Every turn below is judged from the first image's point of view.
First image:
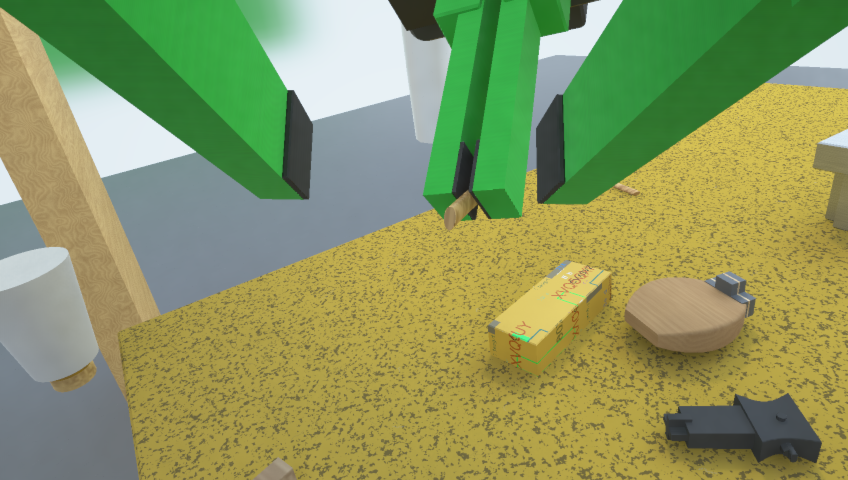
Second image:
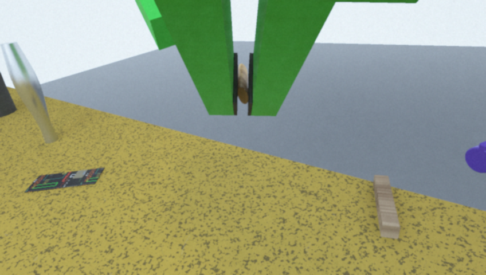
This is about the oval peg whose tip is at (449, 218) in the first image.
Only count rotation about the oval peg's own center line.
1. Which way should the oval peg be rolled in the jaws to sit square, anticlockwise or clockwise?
anticlockwise
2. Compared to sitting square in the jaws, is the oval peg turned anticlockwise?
no
